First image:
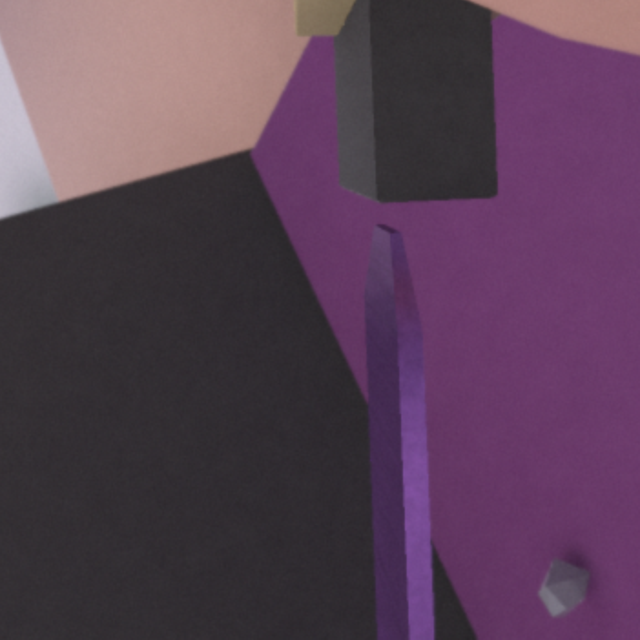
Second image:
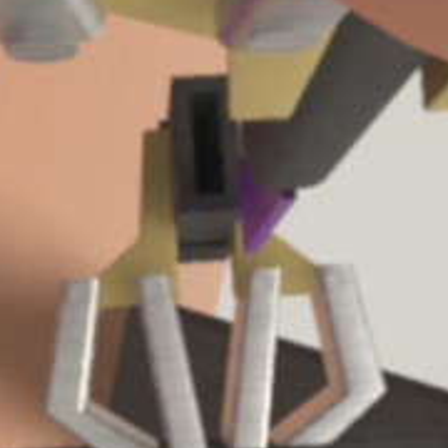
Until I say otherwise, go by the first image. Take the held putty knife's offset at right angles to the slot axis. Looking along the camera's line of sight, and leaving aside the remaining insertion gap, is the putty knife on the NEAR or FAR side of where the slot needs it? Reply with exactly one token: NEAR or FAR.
NEAR

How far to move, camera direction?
15.4 mm away from the camera.

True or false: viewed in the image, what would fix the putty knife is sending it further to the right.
True

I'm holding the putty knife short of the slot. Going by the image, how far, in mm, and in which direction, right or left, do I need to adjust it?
2.4 mm, right
